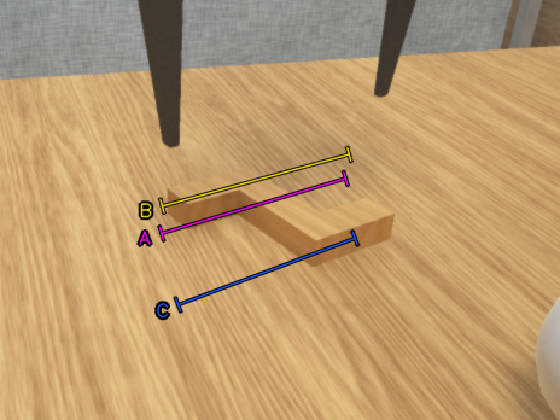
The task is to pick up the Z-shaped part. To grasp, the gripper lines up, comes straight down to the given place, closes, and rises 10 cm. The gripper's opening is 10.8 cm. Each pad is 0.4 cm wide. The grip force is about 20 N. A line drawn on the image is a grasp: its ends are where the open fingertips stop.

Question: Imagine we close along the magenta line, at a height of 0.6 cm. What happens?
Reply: It's held firmly, and lifts cleanly.
